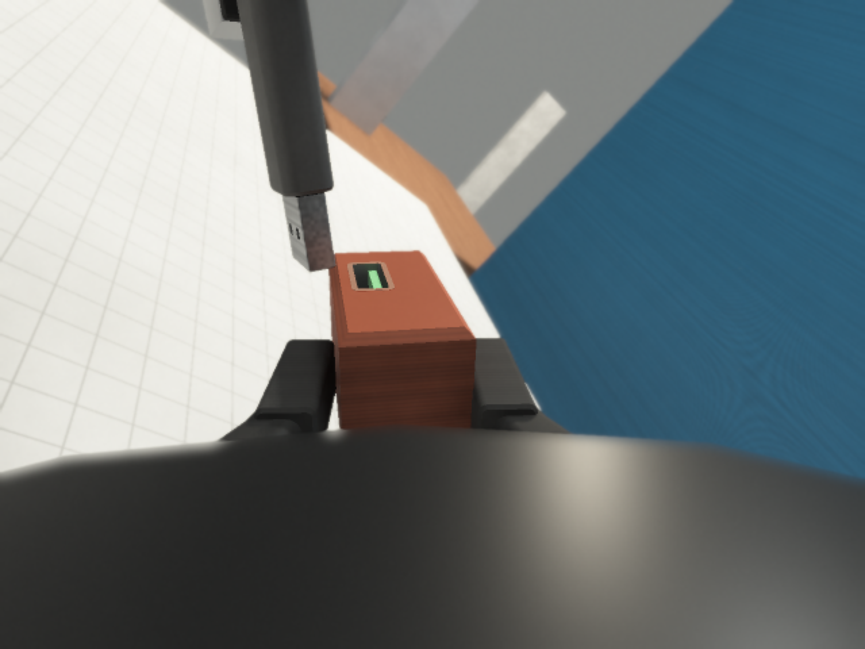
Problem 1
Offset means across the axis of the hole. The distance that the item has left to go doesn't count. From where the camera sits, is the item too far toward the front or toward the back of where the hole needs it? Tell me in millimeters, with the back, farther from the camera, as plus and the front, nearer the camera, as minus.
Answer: +4.8 mm

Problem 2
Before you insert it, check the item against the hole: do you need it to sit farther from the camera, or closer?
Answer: Closer

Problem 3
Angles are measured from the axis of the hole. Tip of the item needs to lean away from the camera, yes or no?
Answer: Yes

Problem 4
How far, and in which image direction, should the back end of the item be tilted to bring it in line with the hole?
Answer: 6° to the right

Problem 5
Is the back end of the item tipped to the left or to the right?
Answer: left

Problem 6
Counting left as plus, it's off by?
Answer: 9.0 mm

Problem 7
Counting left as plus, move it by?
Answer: -9.0 mm
